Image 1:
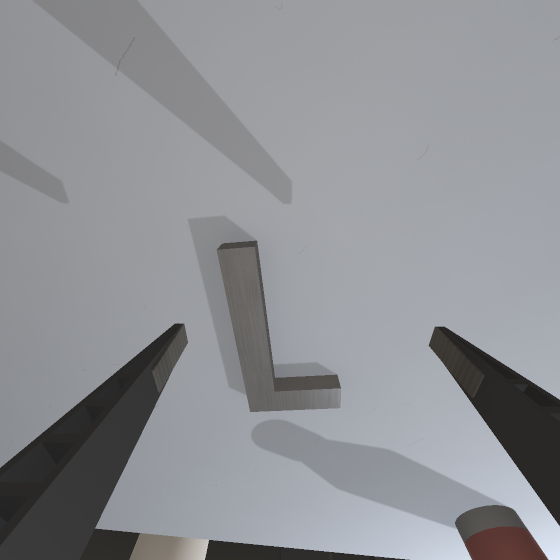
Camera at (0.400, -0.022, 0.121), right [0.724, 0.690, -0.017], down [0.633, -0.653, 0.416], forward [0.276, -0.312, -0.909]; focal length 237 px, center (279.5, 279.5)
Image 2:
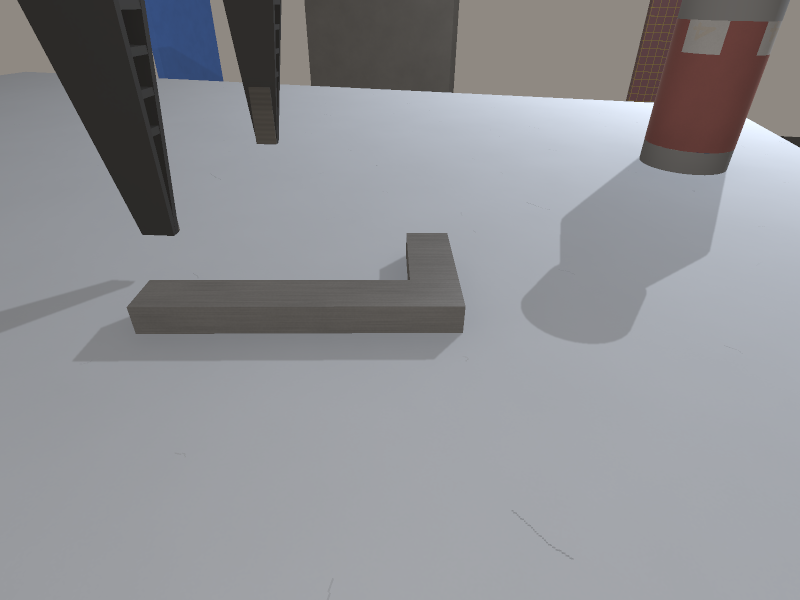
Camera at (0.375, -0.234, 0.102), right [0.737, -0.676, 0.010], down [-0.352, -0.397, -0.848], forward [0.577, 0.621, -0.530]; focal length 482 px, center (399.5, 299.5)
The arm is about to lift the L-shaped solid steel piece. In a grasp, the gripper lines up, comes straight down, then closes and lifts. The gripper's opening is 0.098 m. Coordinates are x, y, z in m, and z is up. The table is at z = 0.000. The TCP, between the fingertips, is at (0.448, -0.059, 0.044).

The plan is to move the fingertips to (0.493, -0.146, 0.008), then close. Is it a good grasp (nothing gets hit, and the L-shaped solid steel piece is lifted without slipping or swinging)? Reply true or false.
false

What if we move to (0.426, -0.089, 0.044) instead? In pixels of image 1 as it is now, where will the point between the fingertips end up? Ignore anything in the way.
(218, 346)

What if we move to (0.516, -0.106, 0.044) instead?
(331, 456)

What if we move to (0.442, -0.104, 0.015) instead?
(237, 343)

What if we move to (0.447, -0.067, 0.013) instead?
(289, 305)

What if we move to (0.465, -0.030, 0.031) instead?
(379, 300)

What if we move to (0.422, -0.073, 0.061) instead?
(224, 346)
